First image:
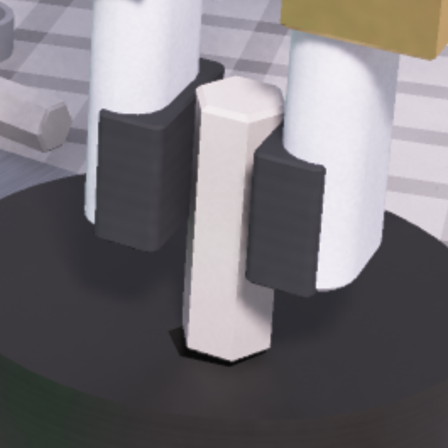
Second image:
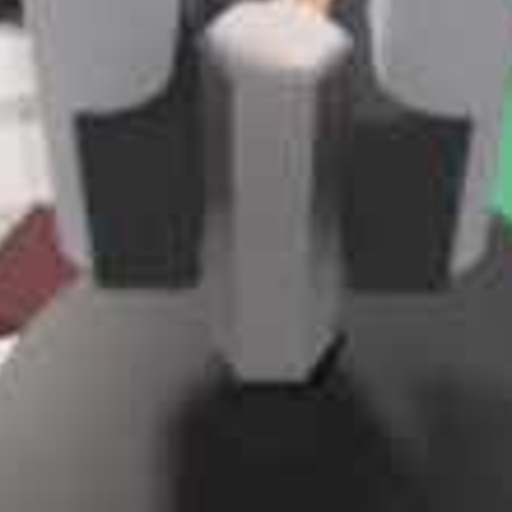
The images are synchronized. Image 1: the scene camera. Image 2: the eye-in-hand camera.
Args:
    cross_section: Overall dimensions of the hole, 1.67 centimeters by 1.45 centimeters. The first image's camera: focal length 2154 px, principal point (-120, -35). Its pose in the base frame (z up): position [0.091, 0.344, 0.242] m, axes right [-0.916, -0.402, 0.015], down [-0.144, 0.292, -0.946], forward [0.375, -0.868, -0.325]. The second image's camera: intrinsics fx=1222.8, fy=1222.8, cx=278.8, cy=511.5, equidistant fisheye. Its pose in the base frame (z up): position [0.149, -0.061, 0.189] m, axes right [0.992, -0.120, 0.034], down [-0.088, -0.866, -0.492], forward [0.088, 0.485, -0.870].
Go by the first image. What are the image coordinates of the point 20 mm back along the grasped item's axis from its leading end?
(232, 233)

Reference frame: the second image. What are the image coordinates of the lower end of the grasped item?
(271, 341)

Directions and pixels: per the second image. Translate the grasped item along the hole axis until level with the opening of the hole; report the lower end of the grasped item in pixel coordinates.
(271, 345)

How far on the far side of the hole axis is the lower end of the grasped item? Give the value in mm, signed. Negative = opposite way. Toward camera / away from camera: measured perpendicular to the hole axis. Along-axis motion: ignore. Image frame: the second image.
-0.6

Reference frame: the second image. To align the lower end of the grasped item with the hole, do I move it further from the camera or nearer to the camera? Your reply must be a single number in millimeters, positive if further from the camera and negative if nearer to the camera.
0.6

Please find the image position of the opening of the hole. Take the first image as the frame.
(216, 341)

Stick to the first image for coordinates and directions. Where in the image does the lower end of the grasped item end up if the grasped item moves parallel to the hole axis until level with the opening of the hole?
(224, 342)

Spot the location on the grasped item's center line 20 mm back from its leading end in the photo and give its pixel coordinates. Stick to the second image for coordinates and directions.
(272, 221)

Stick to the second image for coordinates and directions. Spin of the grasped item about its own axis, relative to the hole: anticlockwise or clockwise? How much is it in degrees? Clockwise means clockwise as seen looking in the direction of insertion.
clockwise, 7°

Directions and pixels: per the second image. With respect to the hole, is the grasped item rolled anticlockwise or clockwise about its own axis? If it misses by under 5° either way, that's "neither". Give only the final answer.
clockwise

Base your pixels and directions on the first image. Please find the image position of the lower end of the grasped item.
(225, 338)

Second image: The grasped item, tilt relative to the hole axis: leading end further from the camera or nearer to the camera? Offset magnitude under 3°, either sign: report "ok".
nearer

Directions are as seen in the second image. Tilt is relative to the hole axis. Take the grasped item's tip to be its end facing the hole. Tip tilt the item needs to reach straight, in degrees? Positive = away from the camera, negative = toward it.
+5°

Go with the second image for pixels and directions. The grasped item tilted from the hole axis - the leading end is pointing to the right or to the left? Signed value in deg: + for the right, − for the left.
2

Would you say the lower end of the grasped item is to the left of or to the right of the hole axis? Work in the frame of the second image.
left

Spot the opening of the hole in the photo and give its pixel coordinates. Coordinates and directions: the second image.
(281, 341)

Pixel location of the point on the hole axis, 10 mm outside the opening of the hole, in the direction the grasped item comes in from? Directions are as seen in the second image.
(284, 289)

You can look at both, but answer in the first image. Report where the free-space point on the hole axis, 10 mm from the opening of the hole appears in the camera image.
(220, 287)

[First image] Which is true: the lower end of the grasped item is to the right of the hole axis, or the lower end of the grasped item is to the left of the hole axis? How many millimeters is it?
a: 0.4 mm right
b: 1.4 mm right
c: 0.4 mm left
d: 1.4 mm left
b

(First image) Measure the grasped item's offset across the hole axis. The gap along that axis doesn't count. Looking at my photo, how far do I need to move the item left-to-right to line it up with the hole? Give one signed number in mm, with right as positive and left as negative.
-1.4 mm

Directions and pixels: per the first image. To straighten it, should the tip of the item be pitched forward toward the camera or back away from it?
The tip should be pitched forward toward the camera.

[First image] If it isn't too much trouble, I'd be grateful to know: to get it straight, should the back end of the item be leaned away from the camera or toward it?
Away
